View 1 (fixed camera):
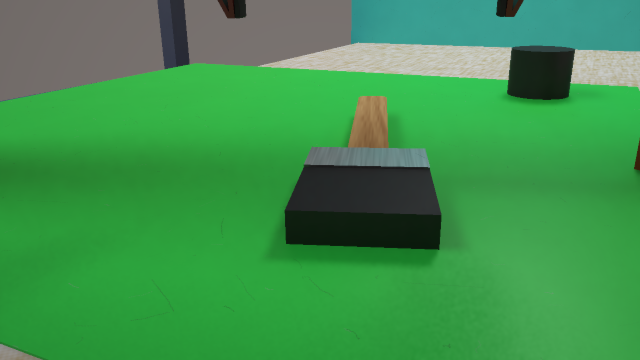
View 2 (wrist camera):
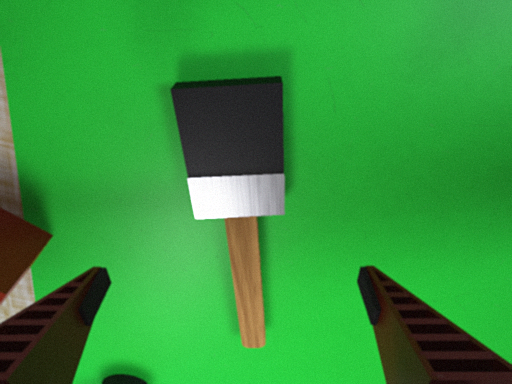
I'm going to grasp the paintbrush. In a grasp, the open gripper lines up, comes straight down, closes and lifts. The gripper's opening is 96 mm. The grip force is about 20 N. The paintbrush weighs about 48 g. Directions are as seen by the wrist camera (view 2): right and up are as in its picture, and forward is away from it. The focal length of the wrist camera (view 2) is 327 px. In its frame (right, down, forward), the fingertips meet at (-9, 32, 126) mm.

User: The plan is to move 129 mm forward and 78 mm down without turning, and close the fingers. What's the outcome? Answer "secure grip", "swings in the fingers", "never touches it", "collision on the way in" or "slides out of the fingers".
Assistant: secure grip
